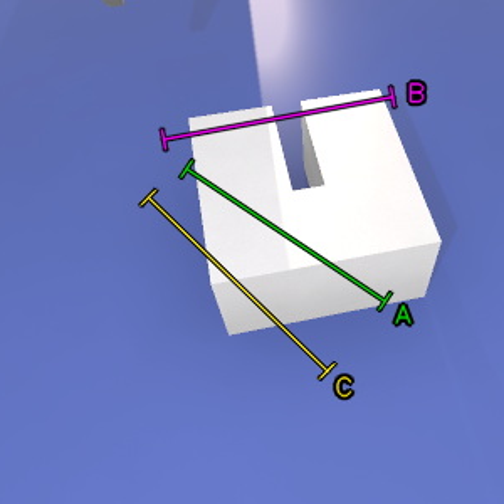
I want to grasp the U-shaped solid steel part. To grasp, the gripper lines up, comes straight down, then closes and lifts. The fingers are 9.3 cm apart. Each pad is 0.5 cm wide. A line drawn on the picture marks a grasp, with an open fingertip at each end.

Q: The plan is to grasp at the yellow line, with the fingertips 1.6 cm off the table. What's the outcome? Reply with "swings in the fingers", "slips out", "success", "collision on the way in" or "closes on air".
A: slips out
